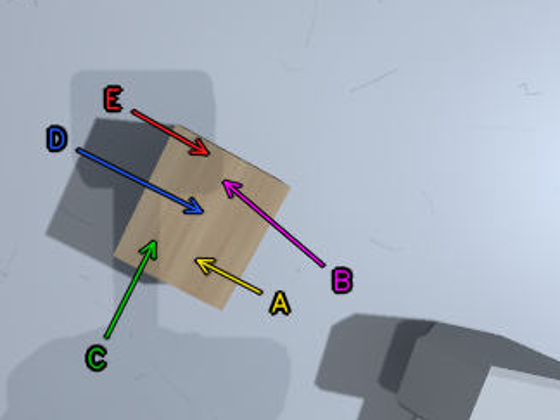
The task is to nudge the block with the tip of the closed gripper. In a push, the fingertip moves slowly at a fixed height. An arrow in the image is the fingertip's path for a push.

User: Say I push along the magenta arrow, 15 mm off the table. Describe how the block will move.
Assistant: It slides, and turns counterclockwise by about 35° (seen from above).
